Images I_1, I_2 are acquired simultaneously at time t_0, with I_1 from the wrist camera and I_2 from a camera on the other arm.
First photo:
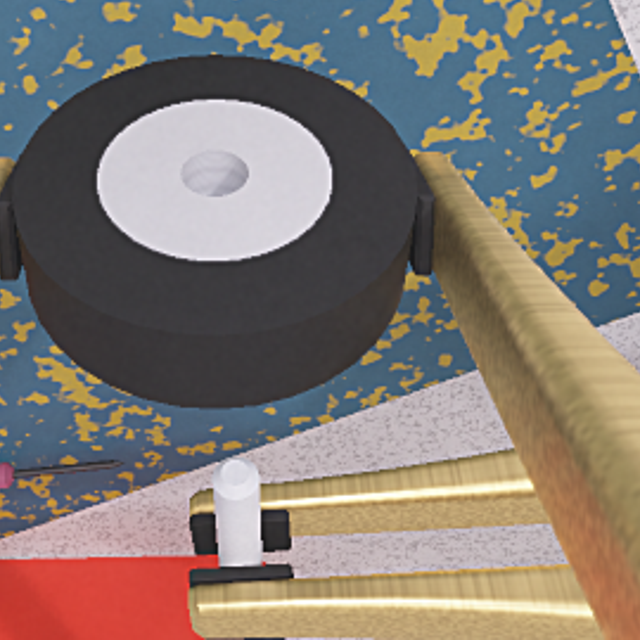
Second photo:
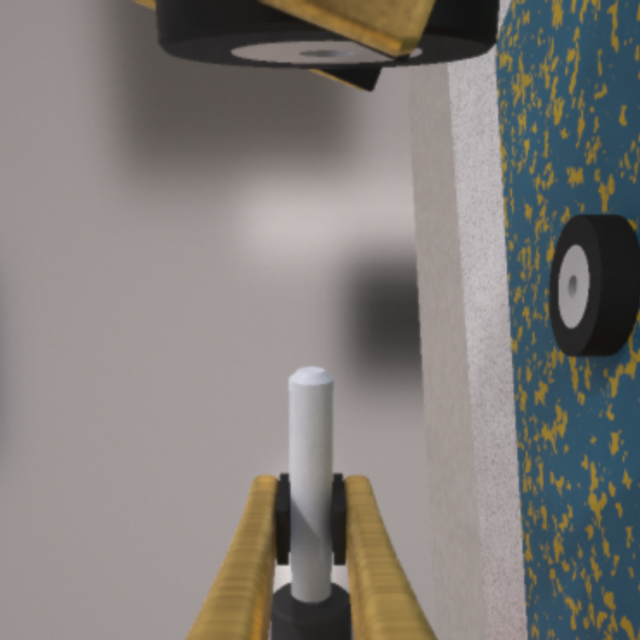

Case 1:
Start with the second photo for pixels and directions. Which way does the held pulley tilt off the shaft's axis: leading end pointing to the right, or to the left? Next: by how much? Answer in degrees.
0°
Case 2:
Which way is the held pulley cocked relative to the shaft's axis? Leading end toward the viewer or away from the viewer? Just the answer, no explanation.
Away
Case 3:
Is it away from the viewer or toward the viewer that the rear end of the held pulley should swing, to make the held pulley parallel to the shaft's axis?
Away
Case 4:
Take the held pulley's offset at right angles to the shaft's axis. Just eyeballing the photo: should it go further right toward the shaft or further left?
It should go further left.
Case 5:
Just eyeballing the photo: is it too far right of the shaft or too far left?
It's too far right.
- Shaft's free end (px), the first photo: (235, 472)
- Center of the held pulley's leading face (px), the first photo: (215, 250)
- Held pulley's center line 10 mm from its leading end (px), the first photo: (214, 187)
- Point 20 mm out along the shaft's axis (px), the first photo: (230, 385)
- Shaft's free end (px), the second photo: (311, 370)
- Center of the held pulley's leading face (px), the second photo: (326, 53)
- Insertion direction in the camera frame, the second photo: [0.00, 0.95, 0.31]
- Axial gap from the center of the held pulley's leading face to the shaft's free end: 43.1 mm
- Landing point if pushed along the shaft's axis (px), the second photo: (324, 368)
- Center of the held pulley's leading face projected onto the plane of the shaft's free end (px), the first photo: (229, 459)
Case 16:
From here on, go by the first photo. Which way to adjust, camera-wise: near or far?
Near.
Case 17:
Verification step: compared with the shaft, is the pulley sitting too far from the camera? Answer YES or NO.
YES
